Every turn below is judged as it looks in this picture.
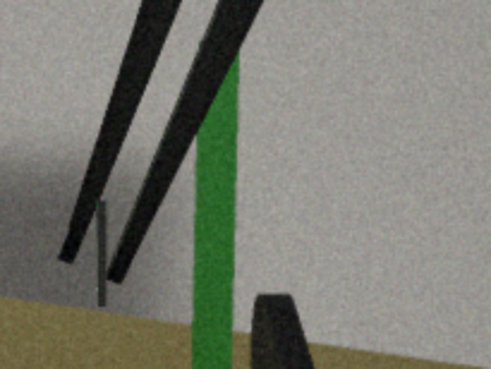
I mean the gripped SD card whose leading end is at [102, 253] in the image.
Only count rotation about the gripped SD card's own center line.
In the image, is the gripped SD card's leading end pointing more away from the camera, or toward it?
toward

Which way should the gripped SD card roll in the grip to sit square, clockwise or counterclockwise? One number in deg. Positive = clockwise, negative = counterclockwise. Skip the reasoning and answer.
23

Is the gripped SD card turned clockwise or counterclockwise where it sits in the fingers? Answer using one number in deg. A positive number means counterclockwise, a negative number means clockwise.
23
